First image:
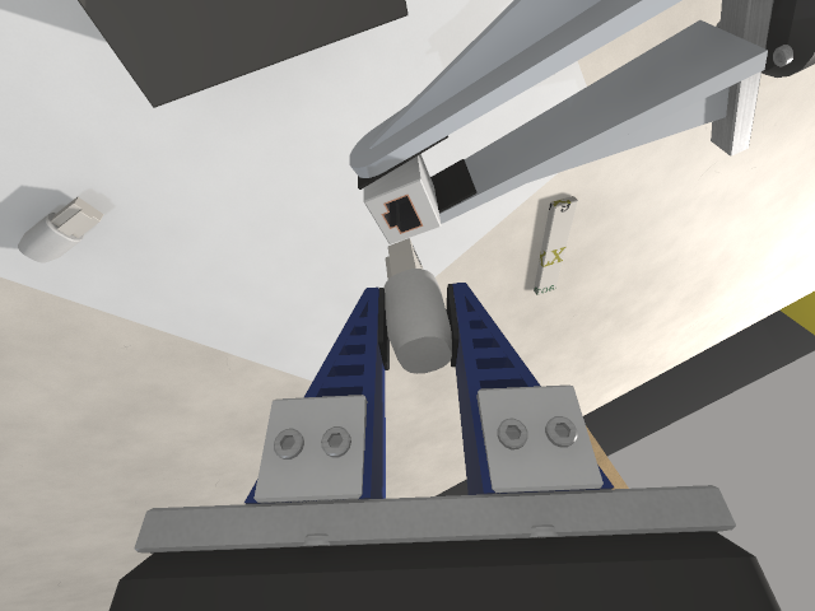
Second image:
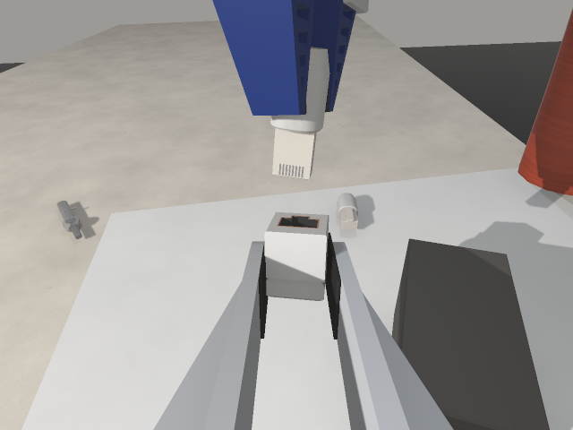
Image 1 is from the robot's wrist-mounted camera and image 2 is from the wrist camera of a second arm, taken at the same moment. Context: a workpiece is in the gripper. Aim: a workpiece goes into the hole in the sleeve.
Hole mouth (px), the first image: (404, 215)
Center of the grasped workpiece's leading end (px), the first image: (405, 256)
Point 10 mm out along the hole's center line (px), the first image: (405, 236)
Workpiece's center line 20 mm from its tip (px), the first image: (414, 304)
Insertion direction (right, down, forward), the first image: [-0.06, -0.77, 0.63]
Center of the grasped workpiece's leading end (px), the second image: (292, 174)
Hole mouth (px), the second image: (298, 222)
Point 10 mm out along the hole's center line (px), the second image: (299, 193)
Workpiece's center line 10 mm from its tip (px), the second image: (295, 143)
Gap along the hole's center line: 1.57 cm
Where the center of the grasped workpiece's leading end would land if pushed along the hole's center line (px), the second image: (291, 220)
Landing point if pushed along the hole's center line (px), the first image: (403, 222)

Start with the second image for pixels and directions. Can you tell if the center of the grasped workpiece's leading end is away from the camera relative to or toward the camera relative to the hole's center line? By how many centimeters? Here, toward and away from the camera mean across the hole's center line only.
0.16 cm away

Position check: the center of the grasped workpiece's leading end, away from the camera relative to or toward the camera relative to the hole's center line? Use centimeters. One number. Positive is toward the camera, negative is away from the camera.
-0.16

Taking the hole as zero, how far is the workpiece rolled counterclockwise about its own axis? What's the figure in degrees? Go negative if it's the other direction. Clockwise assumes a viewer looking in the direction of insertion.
-2

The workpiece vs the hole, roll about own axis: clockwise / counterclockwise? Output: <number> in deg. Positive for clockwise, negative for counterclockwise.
2

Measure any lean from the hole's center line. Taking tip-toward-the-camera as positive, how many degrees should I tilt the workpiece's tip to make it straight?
6 degrees

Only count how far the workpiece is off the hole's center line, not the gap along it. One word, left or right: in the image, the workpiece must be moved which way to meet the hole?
right

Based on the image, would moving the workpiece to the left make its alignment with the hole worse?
Yes

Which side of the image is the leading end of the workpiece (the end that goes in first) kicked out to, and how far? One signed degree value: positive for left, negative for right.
4°

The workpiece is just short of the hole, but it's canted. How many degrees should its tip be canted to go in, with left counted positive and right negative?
-4°
